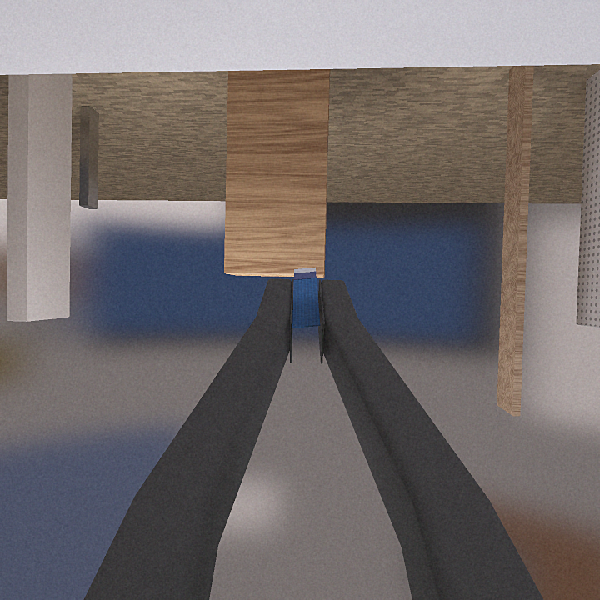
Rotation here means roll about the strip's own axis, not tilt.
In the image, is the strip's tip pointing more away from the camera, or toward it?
Away

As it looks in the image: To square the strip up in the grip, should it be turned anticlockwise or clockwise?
Clockwise

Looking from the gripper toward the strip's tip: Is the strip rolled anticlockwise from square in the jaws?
Yes
